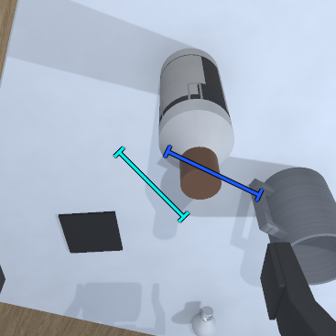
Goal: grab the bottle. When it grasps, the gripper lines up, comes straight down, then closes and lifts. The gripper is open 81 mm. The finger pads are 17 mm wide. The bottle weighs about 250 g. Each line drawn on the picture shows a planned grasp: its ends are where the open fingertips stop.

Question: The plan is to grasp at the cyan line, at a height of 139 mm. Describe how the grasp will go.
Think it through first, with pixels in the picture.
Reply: Open fingertips: [119, 152] and [183, 216]
Way in: clear.
Between the pads: nothing. They close 18 mm to the side of it.
Answer: The fingers miss it, and close on air.
